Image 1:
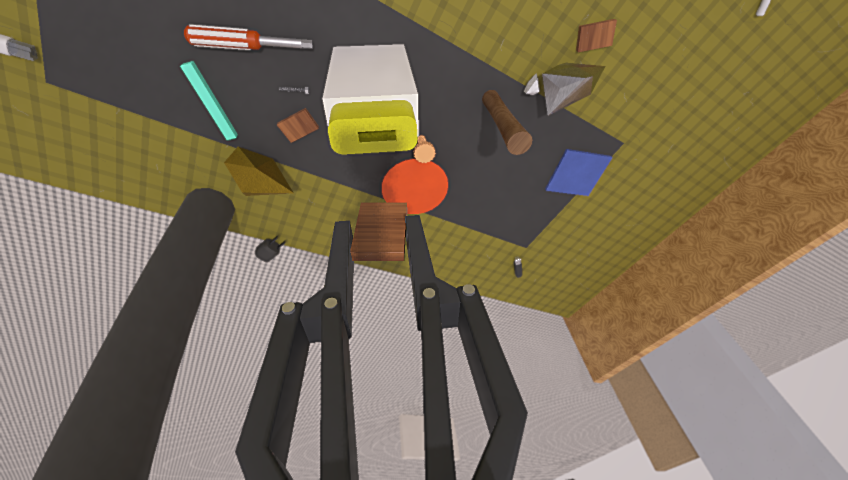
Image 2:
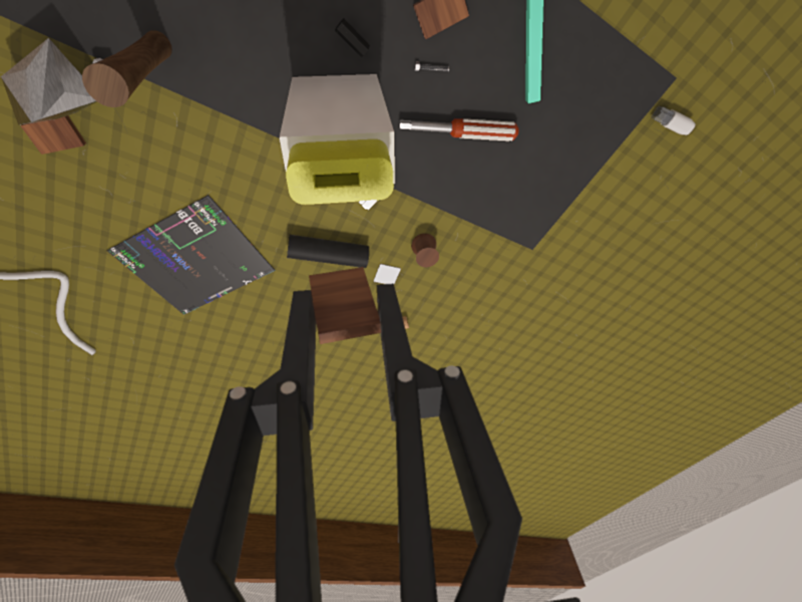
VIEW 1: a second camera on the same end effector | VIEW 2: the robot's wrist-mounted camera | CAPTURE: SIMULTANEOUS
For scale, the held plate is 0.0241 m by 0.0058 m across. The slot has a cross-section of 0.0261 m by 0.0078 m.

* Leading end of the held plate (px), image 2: (336, 275)

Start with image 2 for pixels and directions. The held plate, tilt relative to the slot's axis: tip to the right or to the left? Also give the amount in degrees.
7° left

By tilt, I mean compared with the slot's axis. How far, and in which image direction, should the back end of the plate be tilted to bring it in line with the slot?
7° to the left
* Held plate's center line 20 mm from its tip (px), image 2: (343, 305)
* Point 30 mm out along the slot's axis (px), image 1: (378, 158)

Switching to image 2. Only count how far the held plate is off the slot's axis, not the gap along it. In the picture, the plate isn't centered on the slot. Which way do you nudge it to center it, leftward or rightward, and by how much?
Rightward, 1.4 mm
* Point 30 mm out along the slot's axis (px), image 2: (337, 206)
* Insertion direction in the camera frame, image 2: [-0.12, -0.67, 0.73]

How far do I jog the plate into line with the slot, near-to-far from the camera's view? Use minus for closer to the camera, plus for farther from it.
-3.6 mm

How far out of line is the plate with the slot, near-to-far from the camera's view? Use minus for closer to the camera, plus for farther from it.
+3.6 mm
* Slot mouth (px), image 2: (336, 180)
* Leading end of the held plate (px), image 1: (384, 206)
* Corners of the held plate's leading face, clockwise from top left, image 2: (308, 275), (363, 266), (363, 276), (310, 285)
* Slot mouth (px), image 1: (377, 136)
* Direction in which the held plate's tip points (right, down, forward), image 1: [0.00, -0.68, 0.74]
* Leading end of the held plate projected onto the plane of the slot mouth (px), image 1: (379, 131)
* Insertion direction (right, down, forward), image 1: [-0.12, -0.67, 0.73]
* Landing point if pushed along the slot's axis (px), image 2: (334, 186)
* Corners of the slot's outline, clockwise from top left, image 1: (358, 132), (395, 130), (396, 140), (359, 142)
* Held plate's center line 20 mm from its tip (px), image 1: (380, 232)
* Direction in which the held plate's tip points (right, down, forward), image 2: [-0.25, -0.65, 0.72]
